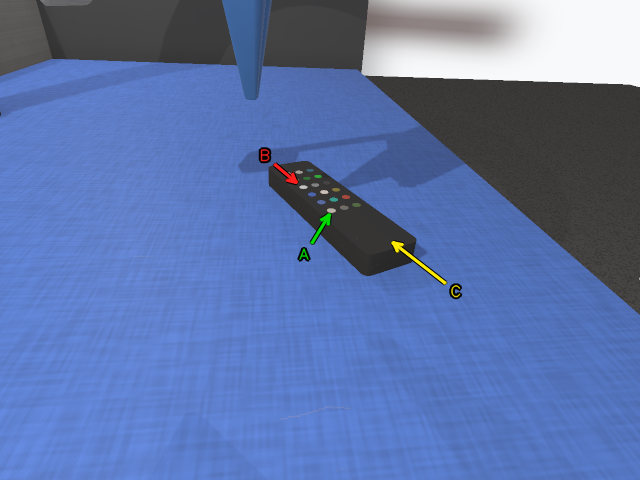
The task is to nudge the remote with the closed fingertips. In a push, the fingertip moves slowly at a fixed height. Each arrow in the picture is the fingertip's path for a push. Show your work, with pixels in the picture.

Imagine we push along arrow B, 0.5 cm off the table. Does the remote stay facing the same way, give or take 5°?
Center of mass: (330, 207)
Path: (275, 164) to (296, 182)
The line of the push goes through the center of mass.
That leaves almost no lever to turn it.
Answer: Yes.
